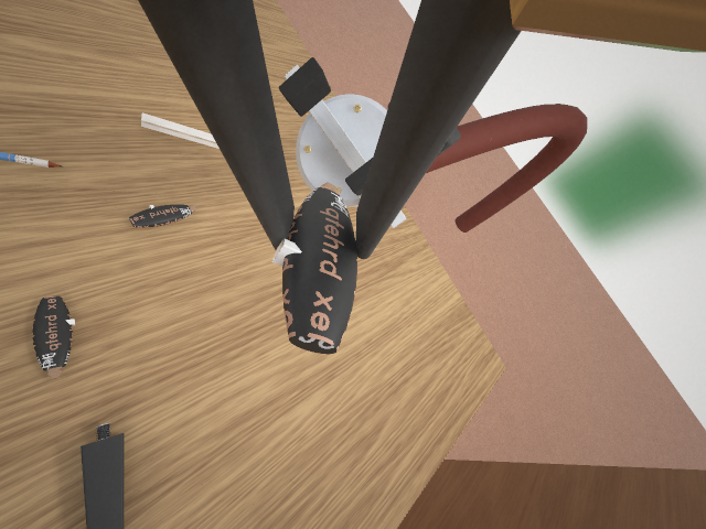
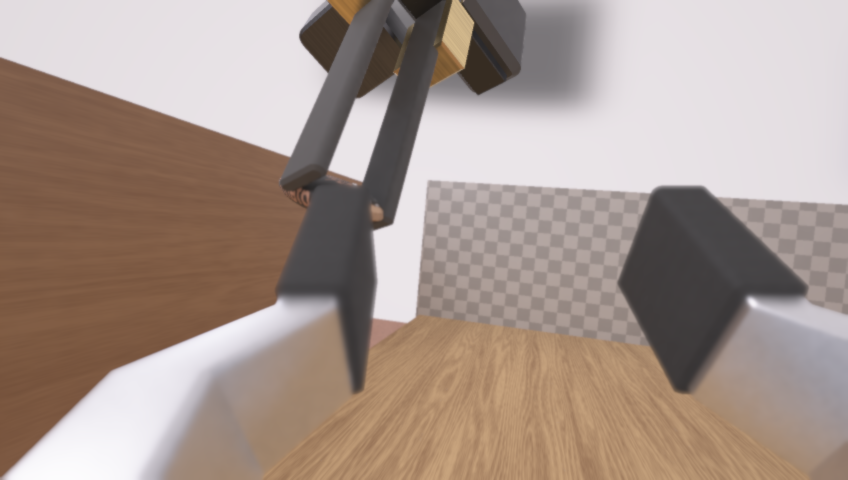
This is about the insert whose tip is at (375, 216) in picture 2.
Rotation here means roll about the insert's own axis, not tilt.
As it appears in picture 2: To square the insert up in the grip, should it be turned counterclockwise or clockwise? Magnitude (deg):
27° clockwise
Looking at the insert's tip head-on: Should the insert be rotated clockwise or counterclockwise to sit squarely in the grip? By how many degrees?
27° clockwise
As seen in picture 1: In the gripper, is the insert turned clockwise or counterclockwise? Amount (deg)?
27° clockwise
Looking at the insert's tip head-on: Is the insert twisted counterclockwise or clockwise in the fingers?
counterclockwise
